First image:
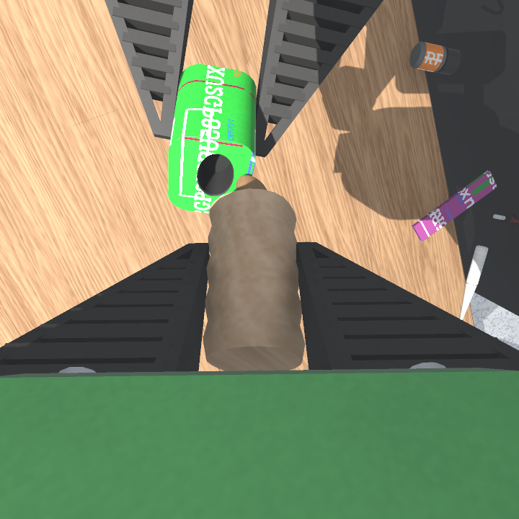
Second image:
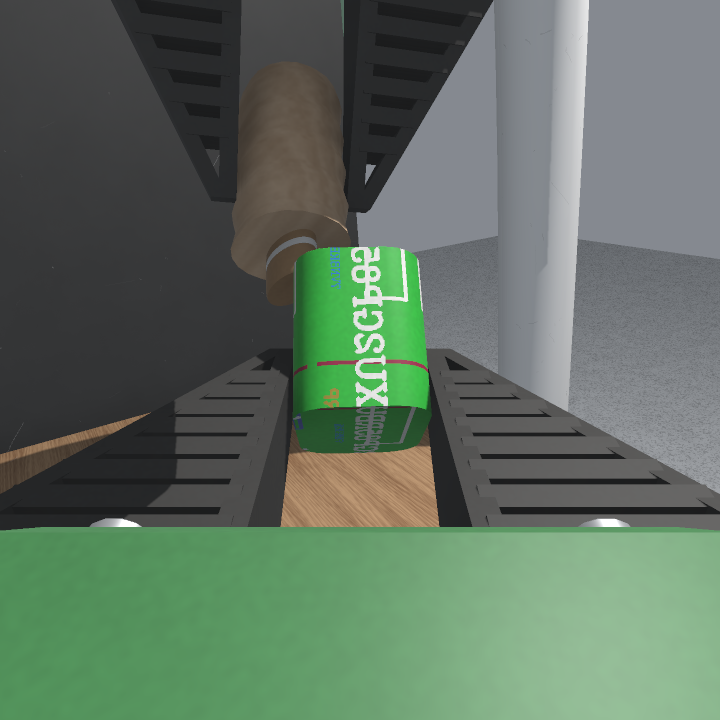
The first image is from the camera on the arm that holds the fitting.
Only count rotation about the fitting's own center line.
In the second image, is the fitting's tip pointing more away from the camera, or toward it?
Toward
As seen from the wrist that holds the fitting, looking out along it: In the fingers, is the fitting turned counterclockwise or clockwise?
Counterclockwise
